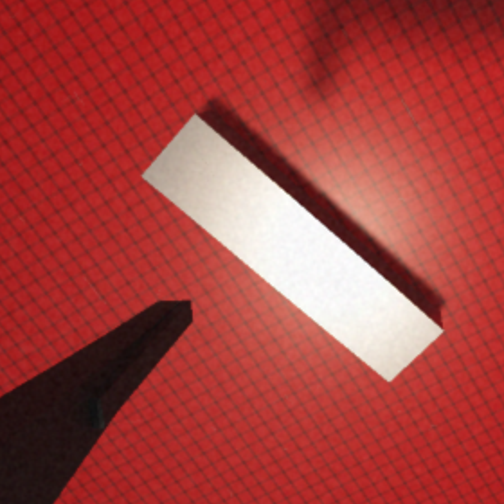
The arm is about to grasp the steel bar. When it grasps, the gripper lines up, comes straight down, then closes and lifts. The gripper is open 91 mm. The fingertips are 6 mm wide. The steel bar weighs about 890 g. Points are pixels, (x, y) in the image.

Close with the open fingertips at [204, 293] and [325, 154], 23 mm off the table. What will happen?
The fingers miss it, and close on air.
